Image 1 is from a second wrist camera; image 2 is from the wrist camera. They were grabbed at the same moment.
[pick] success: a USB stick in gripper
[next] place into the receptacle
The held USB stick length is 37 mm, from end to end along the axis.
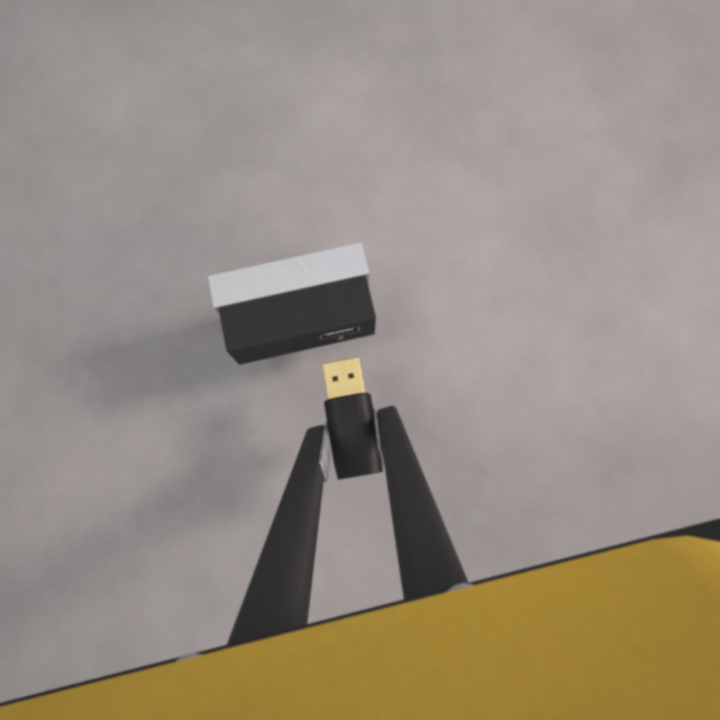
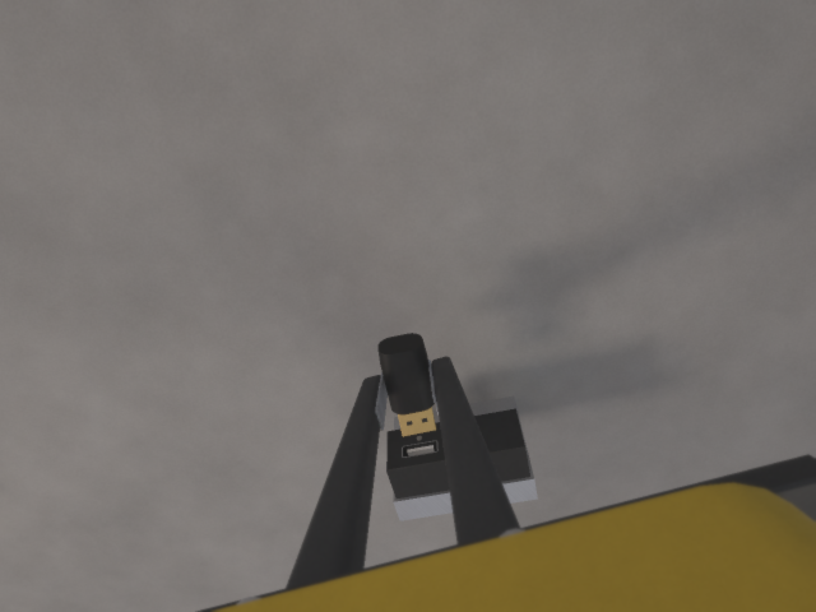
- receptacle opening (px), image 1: [339, 333]
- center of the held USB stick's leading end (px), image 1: [341, 361]
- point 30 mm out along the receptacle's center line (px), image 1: [360, 420]
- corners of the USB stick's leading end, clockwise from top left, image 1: [322, 363], [358, 356], [359, 359], [324, 366]
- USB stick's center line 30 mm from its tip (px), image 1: [356, 452]
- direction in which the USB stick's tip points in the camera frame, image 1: [-0.17, -0.96, 0.22]
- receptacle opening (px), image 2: [419, 449]
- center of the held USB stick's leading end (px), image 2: [418, 429]
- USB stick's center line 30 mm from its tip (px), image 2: [404, 362]
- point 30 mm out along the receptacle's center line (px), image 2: [400, 386]
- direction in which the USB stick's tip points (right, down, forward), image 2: [0.17, 0.84, 0.52]
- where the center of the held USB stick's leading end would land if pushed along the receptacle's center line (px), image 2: [424, 448]
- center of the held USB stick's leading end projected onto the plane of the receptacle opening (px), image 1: [334, 334]
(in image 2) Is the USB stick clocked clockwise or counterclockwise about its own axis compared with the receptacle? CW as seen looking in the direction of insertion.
counterclockwise
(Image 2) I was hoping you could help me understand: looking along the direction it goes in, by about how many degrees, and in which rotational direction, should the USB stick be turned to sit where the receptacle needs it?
5° clockwise
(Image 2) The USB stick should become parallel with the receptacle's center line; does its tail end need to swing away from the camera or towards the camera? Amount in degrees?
0°
